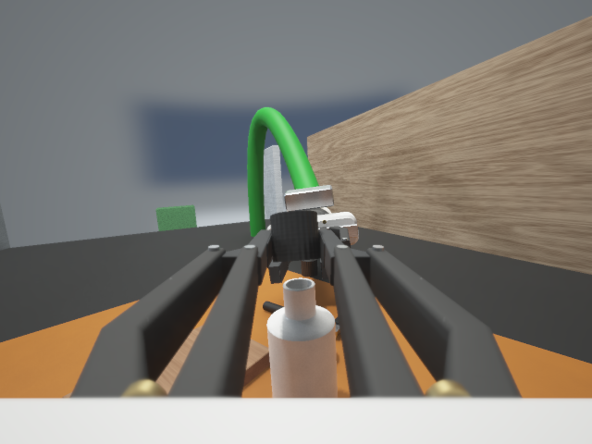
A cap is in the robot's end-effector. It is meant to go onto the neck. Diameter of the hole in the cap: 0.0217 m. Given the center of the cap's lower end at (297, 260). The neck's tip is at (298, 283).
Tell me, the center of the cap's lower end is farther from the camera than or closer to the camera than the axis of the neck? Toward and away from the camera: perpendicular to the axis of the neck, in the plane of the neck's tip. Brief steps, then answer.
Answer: Leading end at (297, 260), neck at (298, 283)
Gap along the axis ≈ 18.4 mm
Pushed straight on, it lands at (298, 291)
Its miss has a component of 7.2 px closer to the camera
Scale that way ≈ 0.67 px/mm
Offset = 7.2 / 0.67 = 10.7 mm
Answer: Closer
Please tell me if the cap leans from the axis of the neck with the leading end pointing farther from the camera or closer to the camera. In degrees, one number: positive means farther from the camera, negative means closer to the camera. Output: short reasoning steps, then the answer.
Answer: If it were straight, the cap would be seen about 73° from end-on
It's seen about 89° from end-on
Its upper end leans 89 - 73 = 16° farther from the camera, so its leading end points closer to the camera
Answer: -16
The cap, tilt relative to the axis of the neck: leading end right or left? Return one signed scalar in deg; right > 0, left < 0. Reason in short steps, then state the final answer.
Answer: Leading end at (297, 260)
20 mm back along its center line: (294, 225)
If it were straight, that would be at (295, 225)
The difference has a component of 0.7 px left
At about 1.77 px/mm, that's 0.7 / 1.77 = 0.4 mm
Its upper end leans asin(0.4 / 20) = 1° that way, so its leading end points right
Answer: 1
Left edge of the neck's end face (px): (282, 284)
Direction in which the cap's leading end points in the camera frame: [0.08, 0.99, -0.13]
